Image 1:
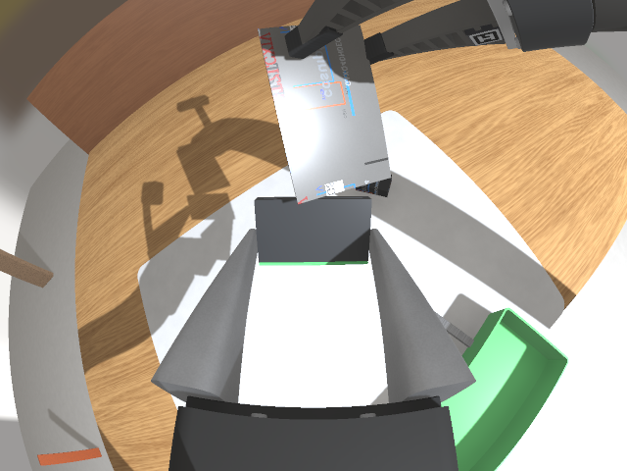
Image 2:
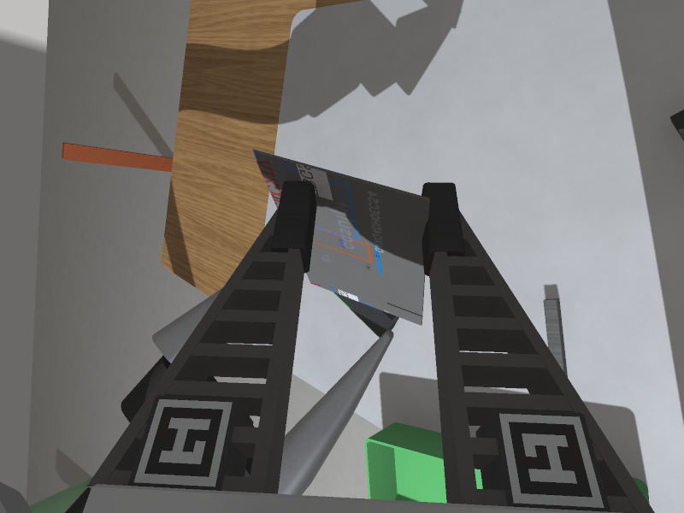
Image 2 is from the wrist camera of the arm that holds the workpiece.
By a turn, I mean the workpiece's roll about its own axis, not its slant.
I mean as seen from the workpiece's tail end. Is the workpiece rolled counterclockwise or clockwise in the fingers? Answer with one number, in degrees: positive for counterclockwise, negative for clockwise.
-23.1

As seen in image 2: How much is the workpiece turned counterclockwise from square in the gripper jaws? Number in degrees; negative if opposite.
-23.1

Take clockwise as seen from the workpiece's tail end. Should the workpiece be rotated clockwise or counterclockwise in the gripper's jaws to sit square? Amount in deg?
counterclockwise, 23.1°

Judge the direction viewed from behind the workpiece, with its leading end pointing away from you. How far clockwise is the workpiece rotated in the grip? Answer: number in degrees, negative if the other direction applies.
23.1
